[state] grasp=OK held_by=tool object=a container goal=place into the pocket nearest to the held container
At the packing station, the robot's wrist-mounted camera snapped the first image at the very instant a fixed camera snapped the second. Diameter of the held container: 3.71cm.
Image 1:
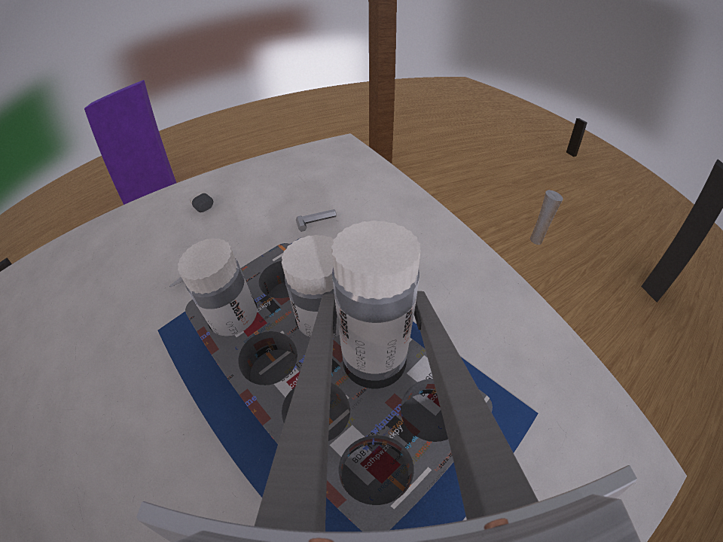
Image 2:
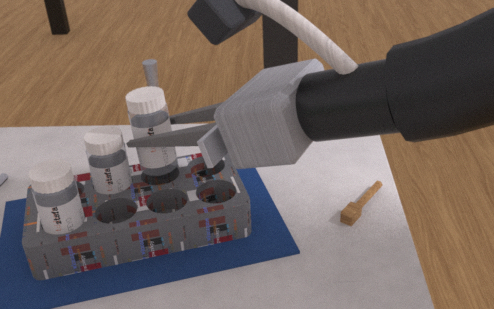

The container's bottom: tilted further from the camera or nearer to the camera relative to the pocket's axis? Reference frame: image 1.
nearer
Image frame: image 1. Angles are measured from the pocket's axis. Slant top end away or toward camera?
toward
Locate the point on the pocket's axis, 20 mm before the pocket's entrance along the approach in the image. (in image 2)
[157, 157]
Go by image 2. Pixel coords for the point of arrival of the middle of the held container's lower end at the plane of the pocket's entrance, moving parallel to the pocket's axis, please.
[160, 174]
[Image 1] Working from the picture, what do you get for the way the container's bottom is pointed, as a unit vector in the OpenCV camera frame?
[0.02, 0.73, 0.68]
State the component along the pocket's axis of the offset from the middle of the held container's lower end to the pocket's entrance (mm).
9 mm
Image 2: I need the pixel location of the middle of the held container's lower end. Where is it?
[159, 166]
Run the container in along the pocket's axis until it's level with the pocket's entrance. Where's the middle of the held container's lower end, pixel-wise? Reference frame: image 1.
[374, 361]
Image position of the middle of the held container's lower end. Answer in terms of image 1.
[374, 353]
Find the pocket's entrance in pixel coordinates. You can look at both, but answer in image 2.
[160, 174]
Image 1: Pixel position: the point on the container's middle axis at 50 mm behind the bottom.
[375, 295]
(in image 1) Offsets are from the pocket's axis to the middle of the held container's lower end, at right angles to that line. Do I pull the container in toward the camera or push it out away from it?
Push it out away from the camera, 1 mm.
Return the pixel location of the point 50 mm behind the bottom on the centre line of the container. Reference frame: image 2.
[150, 122]
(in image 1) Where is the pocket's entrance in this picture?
[374, 359]
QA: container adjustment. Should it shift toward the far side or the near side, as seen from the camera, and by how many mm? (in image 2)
Far side, 1 mm
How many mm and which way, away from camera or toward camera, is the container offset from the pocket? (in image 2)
1 mm toward the camera.
